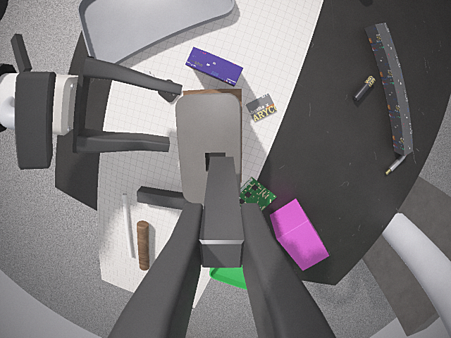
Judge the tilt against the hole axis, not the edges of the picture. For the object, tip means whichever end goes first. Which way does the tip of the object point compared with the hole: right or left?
Left
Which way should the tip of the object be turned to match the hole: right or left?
Right
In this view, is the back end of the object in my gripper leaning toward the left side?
No
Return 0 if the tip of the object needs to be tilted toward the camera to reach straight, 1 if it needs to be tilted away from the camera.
1
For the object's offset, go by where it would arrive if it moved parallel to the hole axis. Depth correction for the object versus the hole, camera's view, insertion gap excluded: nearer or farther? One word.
farther
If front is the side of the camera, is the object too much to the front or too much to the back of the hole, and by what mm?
Too much to the front, 4.5 mm.
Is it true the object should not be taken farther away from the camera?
No
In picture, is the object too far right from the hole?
Yes
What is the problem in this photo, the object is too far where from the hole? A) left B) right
B
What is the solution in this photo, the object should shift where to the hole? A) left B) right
A
